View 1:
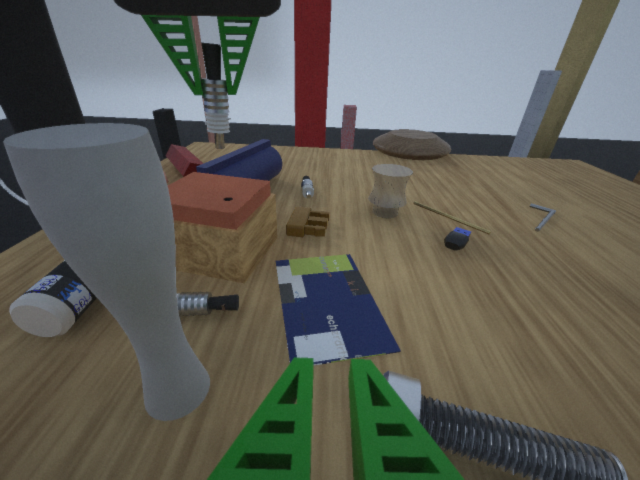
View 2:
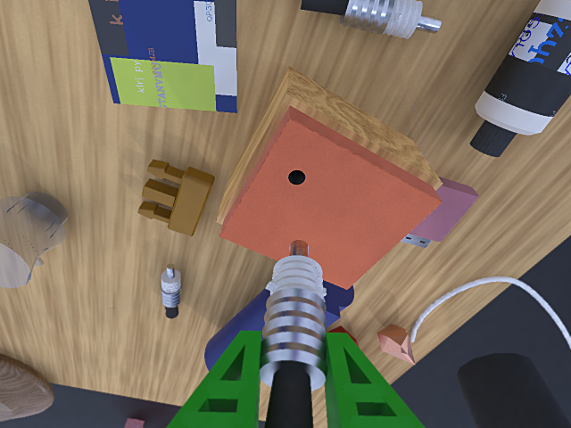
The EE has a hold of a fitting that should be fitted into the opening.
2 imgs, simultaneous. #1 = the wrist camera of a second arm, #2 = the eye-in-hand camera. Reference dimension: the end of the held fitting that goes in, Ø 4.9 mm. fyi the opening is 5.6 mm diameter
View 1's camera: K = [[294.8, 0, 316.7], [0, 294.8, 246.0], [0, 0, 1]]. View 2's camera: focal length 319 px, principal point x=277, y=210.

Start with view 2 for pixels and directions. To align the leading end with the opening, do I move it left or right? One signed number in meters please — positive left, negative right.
0.0004

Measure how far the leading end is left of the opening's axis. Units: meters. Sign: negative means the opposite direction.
-0.0004

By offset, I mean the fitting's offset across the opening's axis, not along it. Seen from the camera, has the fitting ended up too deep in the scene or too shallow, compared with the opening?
Too deep

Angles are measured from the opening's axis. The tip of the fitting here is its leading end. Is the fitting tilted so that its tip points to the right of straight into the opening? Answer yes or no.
yes

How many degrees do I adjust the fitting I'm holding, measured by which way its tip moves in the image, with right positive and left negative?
-3°

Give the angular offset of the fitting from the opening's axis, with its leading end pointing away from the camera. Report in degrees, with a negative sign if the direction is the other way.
0
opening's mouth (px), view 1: x=228, y=199
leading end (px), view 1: x=220, y=148
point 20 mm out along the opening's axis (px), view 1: x=223, y=166
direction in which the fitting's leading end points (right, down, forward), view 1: [-0.08, 0.85, 0.52]
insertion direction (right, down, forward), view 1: [-0.03, 0.84, 0.53]
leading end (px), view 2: x=299, y=246
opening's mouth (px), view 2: x=296, y=177
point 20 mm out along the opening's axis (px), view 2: x=297, y=215
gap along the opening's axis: 0.0292 m
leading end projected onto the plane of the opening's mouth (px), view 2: x=298, y=185
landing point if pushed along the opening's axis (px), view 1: x=227, y=197
